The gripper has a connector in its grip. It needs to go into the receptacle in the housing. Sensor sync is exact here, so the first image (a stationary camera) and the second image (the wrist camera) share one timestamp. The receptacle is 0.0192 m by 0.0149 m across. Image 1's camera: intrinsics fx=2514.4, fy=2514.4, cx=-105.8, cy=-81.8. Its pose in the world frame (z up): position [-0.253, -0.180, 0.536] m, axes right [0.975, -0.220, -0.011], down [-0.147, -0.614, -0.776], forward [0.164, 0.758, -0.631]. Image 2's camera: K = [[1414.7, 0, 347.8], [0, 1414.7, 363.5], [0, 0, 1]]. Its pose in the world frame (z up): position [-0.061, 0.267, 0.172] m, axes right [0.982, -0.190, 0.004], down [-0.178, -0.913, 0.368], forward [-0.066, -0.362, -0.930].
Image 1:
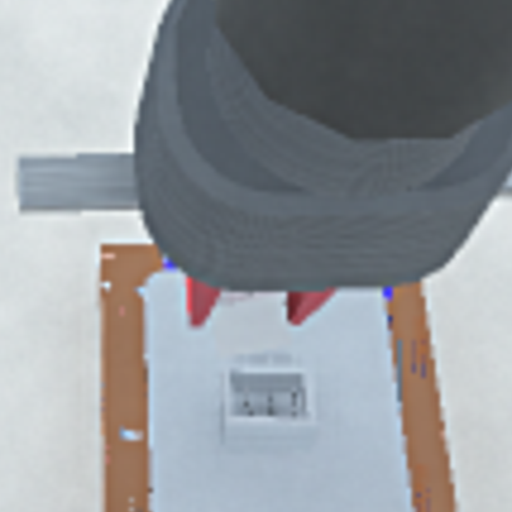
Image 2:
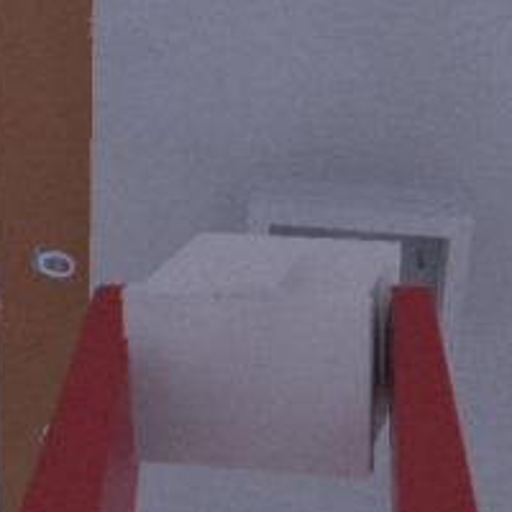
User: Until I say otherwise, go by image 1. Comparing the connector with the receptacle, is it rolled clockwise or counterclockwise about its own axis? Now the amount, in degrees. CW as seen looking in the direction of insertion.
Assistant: 5° counterclockwise
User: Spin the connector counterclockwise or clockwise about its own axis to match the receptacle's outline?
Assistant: clockwise
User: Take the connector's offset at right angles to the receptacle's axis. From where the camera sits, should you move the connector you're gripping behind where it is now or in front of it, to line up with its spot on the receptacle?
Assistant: In front
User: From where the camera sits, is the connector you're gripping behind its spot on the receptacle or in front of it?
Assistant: Behind
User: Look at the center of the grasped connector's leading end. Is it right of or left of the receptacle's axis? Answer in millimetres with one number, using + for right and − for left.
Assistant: -6.2
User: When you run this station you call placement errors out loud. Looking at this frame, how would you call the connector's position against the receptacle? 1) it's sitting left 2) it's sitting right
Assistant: 1
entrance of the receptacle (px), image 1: (268, 394)
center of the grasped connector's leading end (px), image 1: (251, 331)
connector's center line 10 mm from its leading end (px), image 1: (246, 305)
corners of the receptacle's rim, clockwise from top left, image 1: (229, 371), (303, 373), (308, 418), (233, 416)
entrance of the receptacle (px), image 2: (354, 297)
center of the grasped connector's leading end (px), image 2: (301, 310)
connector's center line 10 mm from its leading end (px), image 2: (275, 345)
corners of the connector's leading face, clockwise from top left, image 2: (201, 231), (400, 241), (399, 389), (207, 376)
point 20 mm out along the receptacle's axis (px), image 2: (356, 365)
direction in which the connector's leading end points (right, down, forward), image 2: [0.19, -0.34, 0.92]
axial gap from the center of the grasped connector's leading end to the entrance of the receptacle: 18.9 mm
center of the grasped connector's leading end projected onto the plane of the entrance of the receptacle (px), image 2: (305, 251)
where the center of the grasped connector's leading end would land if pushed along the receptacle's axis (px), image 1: (245, 380)
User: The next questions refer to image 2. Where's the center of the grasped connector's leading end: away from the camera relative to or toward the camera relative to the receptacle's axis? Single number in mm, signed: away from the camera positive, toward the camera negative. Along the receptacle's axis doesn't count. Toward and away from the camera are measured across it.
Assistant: -5.0
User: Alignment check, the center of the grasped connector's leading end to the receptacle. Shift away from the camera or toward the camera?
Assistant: away
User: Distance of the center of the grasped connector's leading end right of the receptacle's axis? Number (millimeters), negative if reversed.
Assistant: -5.3
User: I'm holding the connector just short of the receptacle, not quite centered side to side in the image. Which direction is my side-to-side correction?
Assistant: Rightward.
